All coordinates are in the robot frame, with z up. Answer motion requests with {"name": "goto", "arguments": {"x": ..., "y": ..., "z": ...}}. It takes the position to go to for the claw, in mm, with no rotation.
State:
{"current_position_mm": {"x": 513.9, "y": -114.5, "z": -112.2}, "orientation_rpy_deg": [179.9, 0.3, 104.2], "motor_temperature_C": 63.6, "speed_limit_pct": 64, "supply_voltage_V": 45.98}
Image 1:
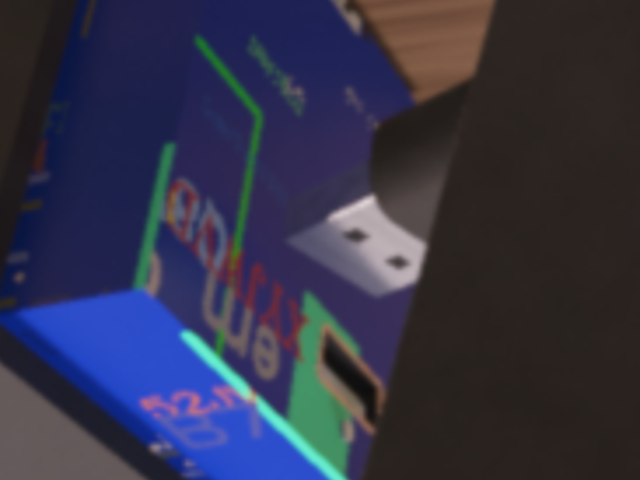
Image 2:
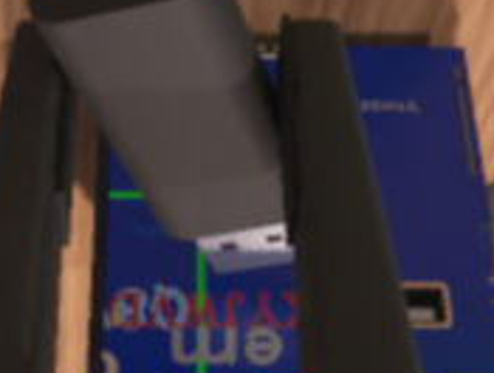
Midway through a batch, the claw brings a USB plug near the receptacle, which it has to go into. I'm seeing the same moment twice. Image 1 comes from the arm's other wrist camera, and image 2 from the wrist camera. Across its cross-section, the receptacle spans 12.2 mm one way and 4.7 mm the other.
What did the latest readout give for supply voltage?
45.98 V

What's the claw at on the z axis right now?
-112.2 mm
